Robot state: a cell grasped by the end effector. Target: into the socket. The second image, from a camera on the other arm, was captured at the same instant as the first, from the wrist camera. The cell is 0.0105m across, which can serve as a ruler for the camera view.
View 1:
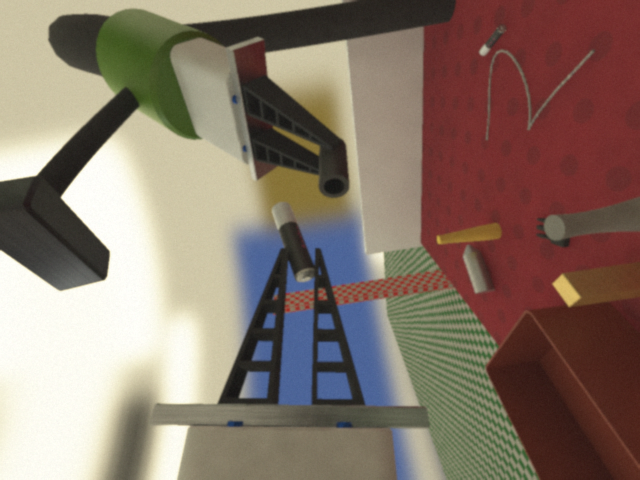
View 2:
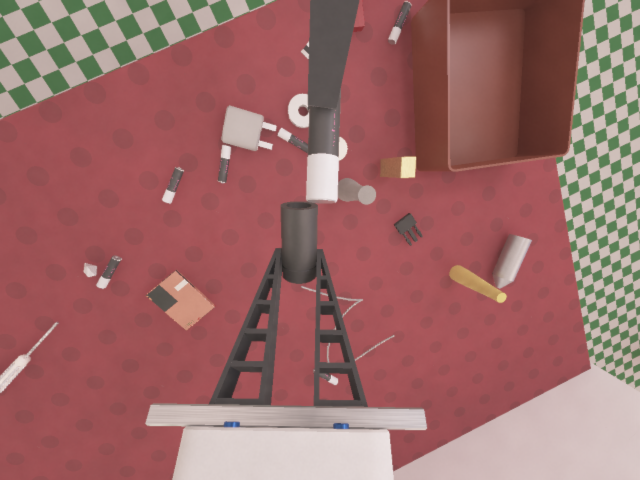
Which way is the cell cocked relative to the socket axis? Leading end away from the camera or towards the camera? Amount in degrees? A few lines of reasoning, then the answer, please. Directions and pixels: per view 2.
If it were straight, the cell would be seen about 78° from end-on
It's seen about 98° from end-on
Its tail end leans 98 - 78 = 20° away from the camera, so its leading end points towards the camera
=> Towards, 20°
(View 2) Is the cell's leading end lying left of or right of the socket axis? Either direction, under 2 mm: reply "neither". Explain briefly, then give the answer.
Leading end at [321, 201], socket at [299, 205]
Gap along the axis ≈ 8.0 mm
Pushed straight in, it lands at [321, 224]
Its miss has a component of 21.7 px right
Scale that way ≈ 2.54 px/mm
Offset = 21.7 / 2.54 = 8.5 mm
=> Right
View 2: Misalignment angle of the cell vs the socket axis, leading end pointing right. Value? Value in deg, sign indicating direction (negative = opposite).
-2
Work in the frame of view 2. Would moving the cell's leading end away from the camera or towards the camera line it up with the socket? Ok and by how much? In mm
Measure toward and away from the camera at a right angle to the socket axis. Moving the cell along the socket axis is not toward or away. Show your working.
View 2: leading end at [321, 201], socket at [299, 205]
View 1: leading end at [281, 208], socket at [334, 186]
Let g be the gap along the axis, d the offset away from view 2's camera, and s the offset to the right in view 2
s ≈ 8.6 mm
In view 2 it looks 1.2 mm out along the axis: 0.97 g + 0.23 d - 0.01 s = 1.2
In view 1 it looks -28.9 mm across the axis (right is positive): 1.0 d - 0.06 s = -28.9
Solving: g = 8.1 mm, d = -28.4 mm
=> Away, 28.4 mm
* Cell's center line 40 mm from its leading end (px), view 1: [303, 269]
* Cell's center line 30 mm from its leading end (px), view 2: [324, 112]
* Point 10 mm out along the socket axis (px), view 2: [299, 182]
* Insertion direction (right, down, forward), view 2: [-0.02, 0.94, 0.35]
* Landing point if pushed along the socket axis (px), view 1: [282, 198]
